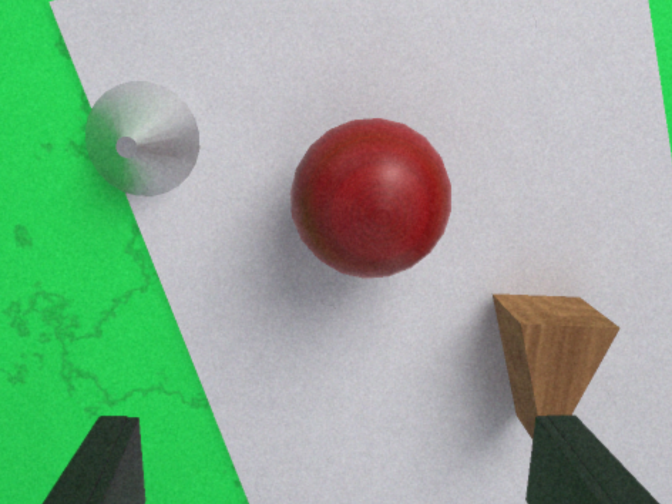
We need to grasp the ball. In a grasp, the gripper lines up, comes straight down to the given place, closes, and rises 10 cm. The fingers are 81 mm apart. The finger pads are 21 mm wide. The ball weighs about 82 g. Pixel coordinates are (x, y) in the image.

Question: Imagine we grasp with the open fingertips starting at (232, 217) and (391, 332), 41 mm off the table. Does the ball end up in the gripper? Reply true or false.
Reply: false
